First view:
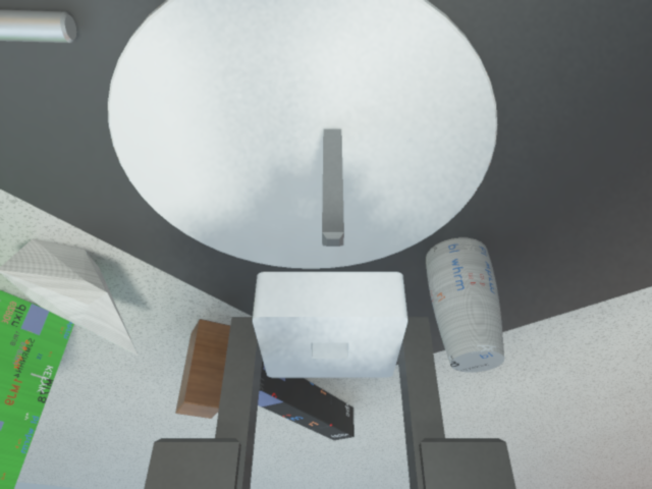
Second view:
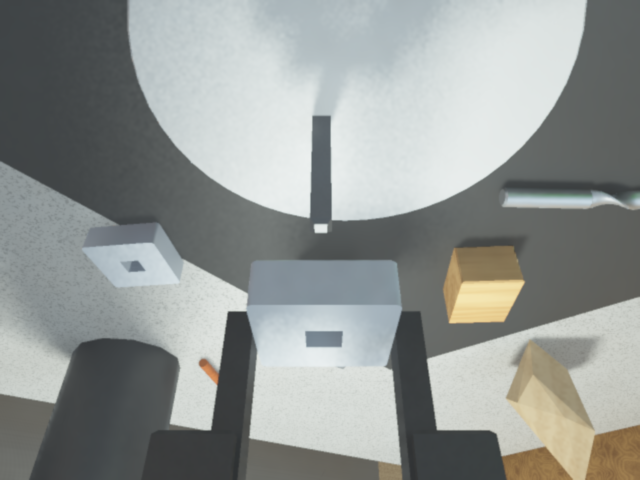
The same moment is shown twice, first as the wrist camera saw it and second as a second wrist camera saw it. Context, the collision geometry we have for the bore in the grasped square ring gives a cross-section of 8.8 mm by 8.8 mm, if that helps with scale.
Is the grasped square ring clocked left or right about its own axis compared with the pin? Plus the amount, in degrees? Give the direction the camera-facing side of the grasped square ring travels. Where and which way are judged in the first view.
0.0 deg
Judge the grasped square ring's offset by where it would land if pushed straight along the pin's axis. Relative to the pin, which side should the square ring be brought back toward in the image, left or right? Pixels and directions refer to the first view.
Right
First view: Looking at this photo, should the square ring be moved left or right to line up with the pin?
It should be moved right.
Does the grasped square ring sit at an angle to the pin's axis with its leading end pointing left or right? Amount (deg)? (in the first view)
0.0 deg
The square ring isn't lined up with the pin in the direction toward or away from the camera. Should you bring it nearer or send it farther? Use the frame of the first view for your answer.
Farther
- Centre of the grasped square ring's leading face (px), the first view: (330, 308)
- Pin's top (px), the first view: (333, 242)
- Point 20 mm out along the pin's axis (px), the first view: (333, 304)
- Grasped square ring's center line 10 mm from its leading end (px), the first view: (330, 344)
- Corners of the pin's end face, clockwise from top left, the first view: (326, 238), (339, 238), (339, 246), (326, 246)
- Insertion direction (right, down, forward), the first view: [0.00, -0.80, 0.60]
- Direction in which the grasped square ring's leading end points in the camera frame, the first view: [0.00, -0.80, 0.60]
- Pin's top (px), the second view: (320, 228)
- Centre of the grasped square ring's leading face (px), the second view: (324, 297)
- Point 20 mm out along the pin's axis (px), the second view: (320, 290)
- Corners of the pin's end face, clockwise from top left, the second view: (314, 224), (327, 224), (327, 232), (314, 232)
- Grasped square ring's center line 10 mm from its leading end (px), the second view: (323, 333)
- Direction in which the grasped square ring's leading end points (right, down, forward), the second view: [0.00, -0.80, 0.60]
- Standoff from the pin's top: 21.5 mm
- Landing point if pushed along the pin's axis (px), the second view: (324, 230)
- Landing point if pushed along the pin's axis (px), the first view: (330, 240)
